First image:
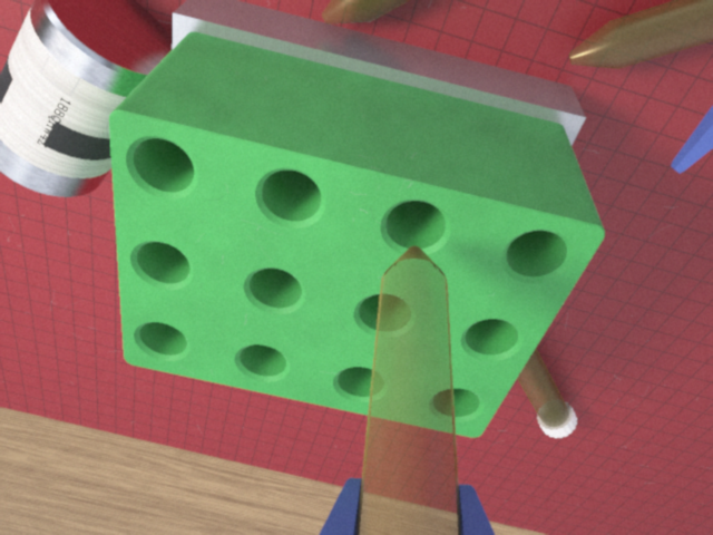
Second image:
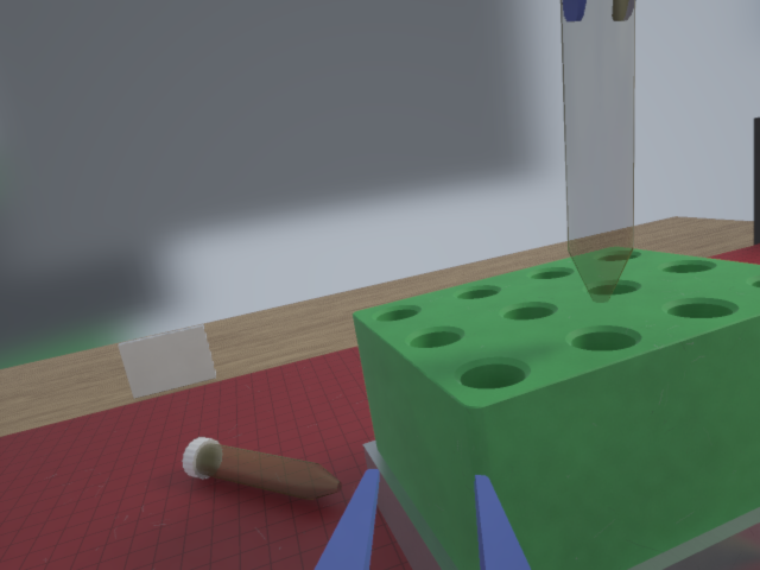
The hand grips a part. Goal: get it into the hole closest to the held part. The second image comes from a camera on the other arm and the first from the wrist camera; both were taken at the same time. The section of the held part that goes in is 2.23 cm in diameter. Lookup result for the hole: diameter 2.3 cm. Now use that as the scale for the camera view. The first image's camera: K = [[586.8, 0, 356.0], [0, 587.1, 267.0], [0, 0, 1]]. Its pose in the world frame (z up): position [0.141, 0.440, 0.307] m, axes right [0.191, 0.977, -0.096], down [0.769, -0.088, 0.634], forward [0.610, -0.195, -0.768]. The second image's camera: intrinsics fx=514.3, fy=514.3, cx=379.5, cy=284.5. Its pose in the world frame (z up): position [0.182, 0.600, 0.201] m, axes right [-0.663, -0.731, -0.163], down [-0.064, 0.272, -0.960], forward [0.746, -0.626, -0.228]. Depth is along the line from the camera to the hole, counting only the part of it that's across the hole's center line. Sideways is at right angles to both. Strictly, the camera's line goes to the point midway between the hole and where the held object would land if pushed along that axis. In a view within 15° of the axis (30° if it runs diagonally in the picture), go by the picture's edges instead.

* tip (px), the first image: (414, 252)
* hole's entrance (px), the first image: (415, 228)
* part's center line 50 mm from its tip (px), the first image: (412, 347)
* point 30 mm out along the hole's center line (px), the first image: (413, 279)
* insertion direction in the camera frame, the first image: [0.10, -0.63, 0.77]
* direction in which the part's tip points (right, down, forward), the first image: [0.09, -0.58, 0.81]
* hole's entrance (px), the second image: (602, 337)
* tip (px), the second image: (600, 300)
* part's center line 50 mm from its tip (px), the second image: (599, 165)
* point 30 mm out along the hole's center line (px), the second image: (597, 261)
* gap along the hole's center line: 15 mm
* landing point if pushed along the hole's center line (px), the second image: (603, 337)
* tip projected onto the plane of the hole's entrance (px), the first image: (415, 228)
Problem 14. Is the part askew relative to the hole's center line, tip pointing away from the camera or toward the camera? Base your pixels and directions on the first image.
away
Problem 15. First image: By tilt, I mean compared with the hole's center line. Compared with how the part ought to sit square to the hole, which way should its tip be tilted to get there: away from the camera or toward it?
Toward it
